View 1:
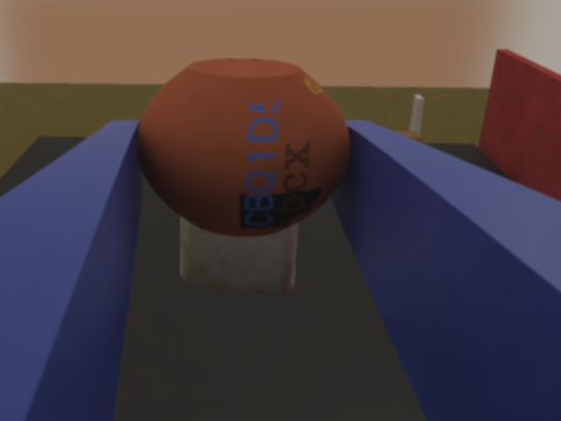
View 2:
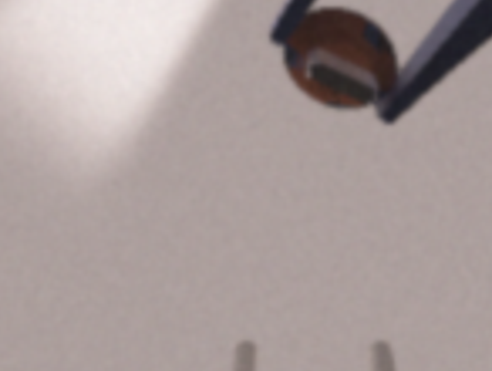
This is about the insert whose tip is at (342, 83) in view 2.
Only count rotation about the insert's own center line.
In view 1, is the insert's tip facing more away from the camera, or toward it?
away
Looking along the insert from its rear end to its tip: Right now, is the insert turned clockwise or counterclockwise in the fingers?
clockwise
